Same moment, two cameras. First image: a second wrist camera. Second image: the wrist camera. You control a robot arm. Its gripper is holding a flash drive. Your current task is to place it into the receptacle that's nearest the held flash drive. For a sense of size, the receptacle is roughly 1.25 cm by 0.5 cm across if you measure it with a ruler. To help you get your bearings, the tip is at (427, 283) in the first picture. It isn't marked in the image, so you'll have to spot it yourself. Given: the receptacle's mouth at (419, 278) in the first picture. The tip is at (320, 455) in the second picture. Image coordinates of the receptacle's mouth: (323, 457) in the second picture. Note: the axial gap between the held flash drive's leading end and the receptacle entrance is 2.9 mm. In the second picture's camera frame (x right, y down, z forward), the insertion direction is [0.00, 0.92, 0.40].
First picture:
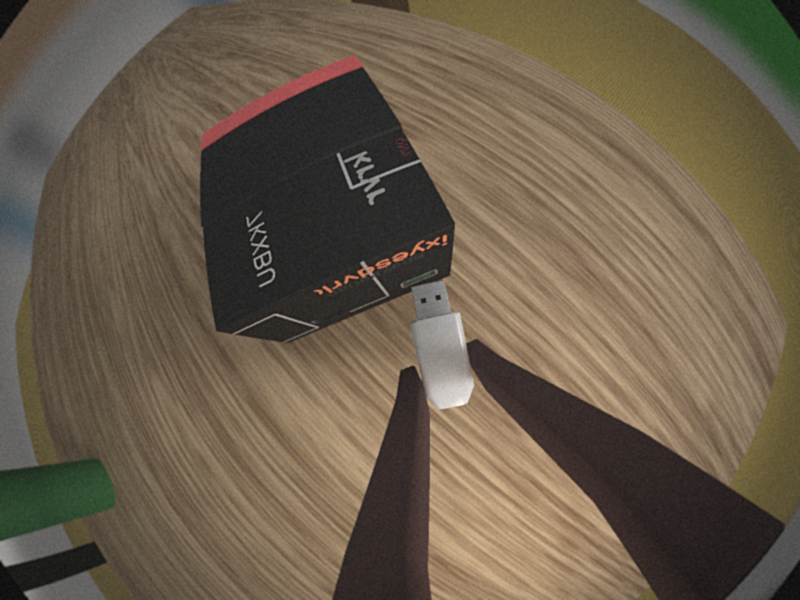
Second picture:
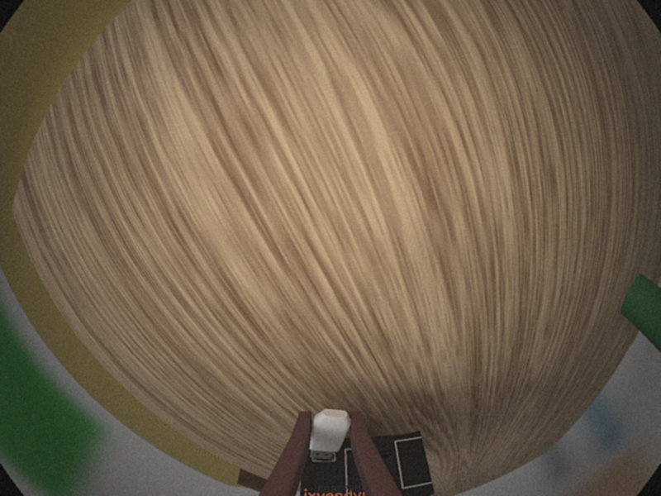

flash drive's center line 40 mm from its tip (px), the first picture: (449, 390)
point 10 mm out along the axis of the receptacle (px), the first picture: (429, 303)
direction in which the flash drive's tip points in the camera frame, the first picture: [-0.21, -0.98, 0.04]
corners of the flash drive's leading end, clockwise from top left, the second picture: (310, 451), (330, 453), (330, 459), (310, 457)
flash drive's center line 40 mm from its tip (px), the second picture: (333, 419)
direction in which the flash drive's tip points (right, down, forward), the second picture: [-0.18, 0.96, 0.21]
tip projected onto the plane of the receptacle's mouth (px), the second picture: (320, 456)
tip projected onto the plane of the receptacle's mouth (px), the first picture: (424, 276)

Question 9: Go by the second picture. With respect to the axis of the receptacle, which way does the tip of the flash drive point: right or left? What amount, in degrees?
left, 11.4°

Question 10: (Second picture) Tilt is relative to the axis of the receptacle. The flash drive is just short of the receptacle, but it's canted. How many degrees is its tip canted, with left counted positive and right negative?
+11.4°

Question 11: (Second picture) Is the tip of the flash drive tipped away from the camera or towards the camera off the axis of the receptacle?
towards

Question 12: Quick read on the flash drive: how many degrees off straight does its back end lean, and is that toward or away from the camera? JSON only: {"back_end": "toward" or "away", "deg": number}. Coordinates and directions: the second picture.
{"back_end": "away", "deg": 10.1}
